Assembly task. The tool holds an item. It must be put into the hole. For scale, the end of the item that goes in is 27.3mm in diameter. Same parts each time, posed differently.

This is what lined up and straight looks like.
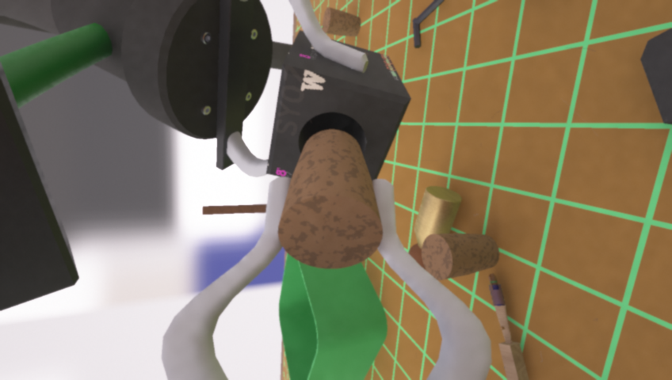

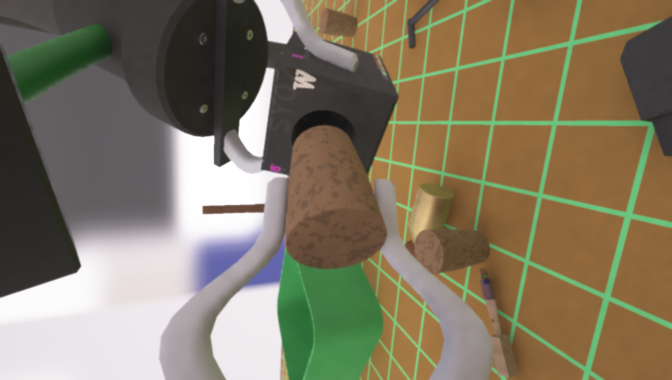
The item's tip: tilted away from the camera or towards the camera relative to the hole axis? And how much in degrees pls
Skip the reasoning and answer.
7° towards
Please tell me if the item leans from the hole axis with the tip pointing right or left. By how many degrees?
8° left
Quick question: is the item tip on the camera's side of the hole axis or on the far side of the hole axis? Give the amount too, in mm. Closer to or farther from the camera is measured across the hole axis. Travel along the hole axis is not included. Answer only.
3.8 mm to the camera's side
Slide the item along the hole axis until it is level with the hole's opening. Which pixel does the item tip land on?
(324, 133)
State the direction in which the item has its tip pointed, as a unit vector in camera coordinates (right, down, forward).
[-0.13, -0.71, 0.70]

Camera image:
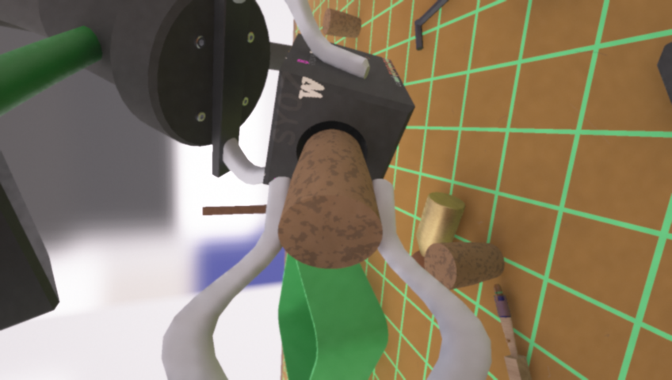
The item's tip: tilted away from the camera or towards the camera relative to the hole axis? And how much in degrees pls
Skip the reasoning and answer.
0°
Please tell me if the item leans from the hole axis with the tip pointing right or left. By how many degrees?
0°
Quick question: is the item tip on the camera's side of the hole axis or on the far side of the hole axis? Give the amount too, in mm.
0.0 mm
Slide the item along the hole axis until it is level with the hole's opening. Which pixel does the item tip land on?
(332, 154)
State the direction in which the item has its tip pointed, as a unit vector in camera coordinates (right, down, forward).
[0.00, -0.61, 0.79]

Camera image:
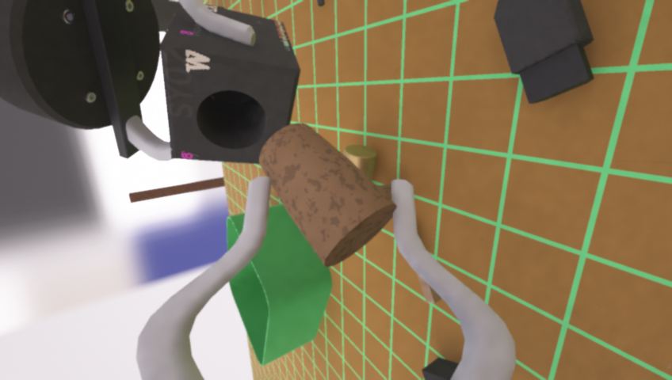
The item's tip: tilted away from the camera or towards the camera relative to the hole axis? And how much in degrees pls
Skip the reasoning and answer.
12° towards
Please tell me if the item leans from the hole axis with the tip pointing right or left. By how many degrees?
26° left
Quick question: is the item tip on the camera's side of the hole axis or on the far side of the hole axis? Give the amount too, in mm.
4.4 mm to the camera's side
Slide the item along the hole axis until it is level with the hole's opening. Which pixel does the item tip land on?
(279, 111)
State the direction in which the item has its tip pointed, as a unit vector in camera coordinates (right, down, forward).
[-0.61, -0.70, 0.37]

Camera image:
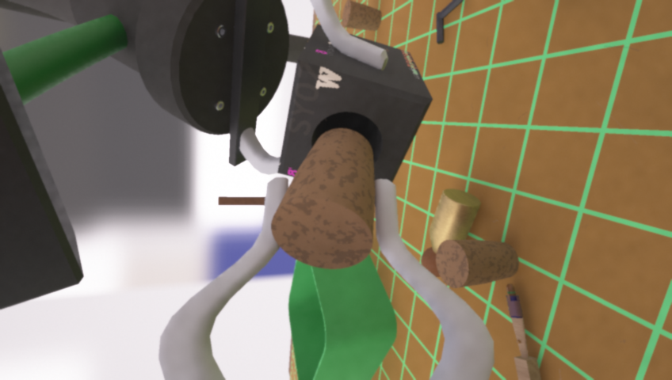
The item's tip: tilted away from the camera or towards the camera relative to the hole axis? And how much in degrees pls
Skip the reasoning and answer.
2° towards
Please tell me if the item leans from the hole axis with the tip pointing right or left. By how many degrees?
6° right
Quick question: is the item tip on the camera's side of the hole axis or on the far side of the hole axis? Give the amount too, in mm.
1.7 mm to the far side
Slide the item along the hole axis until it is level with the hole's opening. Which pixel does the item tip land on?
(343, 148)
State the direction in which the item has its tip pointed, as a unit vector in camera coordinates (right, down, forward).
[0.17, -0.64, 0.75]

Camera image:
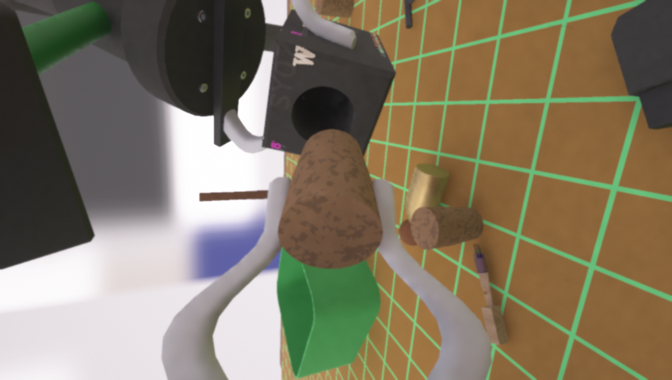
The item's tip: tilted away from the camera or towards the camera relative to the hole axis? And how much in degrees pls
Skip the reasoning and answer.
2° away
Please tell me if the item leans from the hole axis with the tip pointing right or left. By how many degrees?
1° right
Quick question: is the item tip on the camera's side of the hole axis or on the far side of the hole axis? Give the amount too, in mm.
4.0 mm to the far side
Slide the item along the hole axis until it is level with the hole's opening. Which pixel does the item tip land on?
(331, 126)
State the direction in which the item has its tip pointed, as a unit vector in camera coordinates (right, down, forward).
[0.00, -0.61, 0.79]

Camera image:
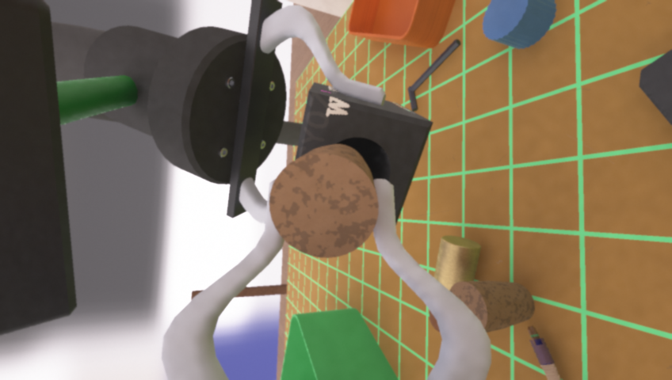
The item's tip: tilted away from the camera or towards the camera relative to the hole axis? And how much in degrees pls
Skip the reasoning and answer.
8° away
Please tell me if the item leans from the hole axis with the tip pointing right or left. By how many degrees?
6° right
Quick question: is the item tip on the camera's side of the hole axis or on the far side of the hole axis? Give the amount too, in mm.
1.7 mm to the camera's side
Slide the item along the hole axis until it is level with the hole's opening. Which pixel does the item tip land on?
(337, 171)
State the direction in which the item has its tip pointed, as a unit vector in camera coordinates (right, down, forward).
[0.10, -0.27, 0.96]

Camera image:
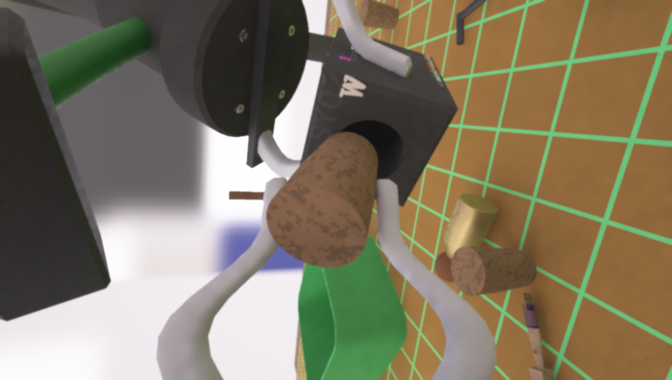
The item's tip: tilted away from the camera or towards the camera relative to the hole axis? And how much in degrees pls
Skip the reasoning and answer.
5° away
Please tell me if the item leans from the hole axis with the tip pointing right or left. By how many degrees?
9° right
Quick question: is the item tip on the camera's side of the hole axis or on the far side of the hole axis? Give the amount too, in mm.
1.7 mm to the far side
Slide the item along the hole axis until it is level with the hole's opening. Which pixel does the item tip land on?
(348, 155)
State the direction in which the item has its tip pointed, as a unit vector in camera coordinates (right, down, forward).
[0.25, -0.54, 0.80]
